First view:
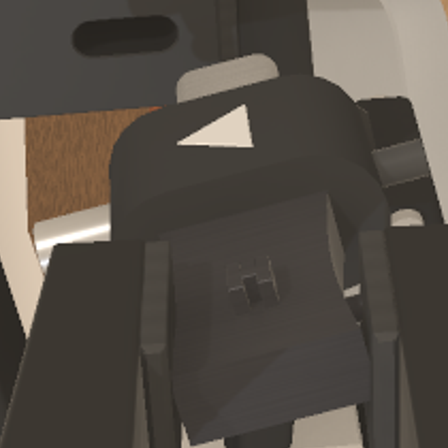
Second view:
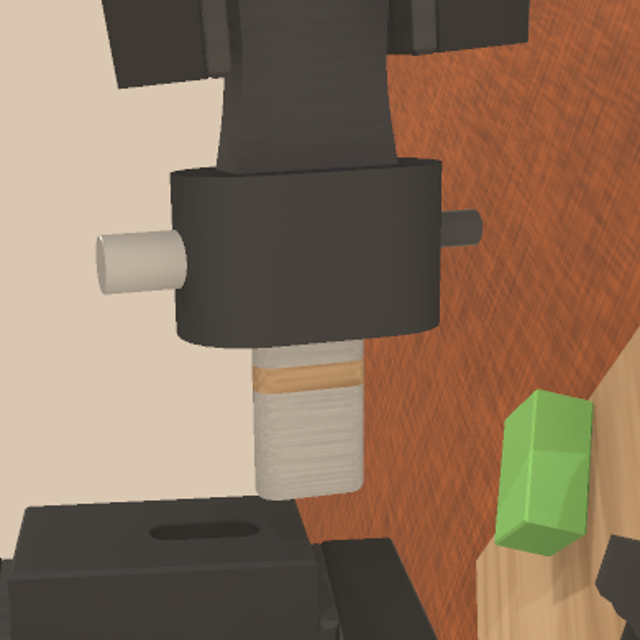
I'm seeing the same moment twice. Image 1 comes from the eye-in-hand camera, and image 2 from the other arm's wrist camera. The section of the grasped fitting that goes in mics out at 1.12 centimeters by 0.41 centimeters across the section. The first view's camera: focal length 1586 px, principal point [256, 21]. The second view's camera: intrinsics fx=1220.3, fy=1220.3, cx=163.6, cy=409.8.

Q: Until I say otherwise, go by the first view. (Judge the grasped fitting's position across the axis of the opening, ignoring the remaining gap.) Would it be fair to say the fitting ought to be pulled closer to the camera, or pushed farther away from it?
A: pulled

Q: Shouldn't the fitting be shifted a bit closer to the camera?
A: Yes

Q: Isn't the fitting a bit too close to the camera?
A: No

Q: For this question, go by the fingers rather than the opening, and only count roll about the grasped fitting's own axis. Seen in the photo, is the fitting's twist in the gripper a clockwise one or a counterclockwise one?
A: It's a counterclockwise twist.

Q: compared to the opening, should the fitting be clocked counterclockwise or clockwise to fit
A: clockwise

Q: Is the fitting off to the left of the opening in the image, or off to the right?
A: It's off to the right.

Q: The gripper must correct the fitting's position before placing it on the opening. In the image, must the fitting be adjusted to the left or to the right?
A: To the left

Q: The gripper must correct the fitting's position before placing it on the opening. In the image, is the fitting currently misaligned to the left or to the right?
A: To the right
